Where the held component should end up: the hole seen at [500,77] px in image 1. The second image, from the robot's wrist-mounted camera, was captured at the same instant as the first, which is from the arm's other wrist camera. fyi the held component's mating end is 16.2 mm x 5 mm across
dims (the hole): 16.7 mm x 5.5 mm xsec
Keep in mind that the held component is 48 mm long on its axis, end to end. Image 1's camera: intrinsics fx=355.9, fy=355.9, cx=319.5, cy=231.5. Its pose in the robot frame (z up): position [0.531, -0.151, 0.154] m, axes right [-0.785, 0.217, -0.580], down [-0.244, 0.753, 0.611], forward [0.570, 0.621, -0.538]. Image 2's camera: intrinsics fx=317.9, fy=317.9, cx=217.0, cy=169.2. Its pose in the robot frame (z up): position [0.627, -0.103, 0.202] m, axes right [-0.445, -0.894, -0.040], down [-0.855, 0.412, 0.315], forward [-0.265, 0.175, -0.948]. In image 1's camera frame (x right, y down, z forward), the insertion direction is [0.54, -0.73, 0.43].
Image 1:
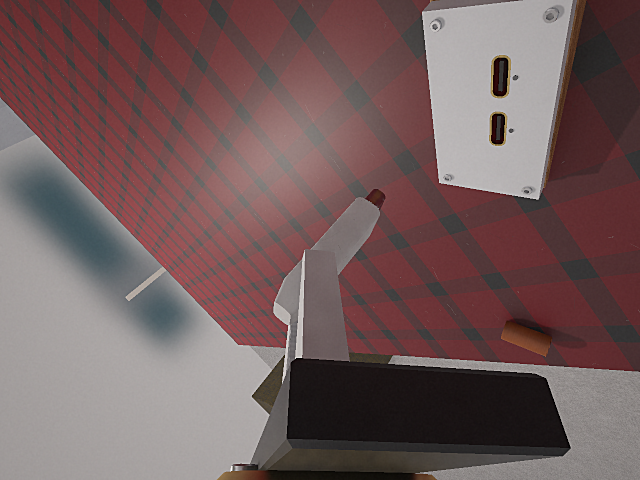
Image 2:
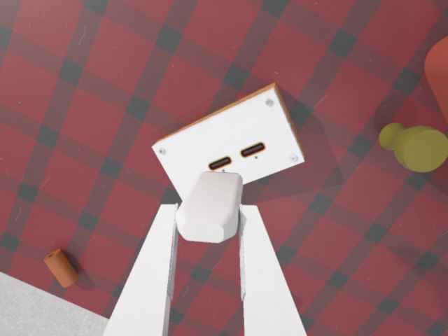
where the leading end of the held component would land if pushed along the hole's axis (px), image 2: [242, 128]
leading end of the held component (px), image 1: [374, 204]
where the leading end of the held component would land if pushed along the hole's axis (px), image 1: [461, 77]
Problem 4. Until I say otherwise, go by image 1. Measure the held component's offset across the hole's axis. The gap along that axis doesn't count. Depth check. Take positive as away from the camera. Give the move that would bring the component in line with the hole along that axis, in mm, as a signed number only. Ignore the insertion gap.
-8
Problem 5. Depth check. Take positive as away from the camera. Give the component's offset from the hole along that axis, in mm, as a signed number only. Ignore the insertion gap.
+8
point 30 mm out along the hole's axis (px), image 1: [474, 121]
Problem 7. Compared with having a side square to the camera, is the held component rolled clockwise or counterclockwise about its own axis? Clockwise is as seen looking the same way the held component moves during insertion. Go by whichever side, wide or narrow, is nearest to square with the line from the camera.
counterclockwise
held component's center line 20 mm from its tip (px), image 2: [215, 195]
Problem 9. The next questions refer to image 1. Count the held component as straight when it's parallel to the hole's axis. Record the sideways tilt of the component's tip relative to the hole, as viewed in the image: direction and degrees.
Right, 5°
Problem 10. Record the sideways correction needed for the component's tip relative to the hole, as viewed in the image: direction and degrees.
Left, 5°
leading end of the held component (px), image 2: [221, 177]
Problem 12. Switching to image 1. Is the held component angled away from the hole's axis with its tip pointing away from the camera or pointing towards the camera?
away
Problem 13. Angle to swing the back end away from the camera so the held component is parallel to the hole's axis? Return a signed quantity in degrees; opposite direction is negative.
3
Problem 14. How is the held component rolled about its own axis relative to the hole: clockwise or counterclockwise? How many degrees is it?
27° clockwise
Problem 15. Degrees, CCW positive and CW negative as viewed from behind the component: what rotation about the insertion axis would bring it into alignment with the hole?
27°
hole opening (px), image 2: [252, 150]
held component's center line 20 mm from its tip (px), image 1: [340, 245]
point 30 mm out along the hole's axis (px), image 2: [248, 166]
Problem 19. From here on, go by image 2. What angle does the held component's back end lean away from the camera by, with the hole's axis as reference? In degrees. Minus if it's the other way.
-5
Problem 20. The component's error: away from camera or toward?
Toward the camera.
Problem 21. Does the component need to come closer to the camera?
No.
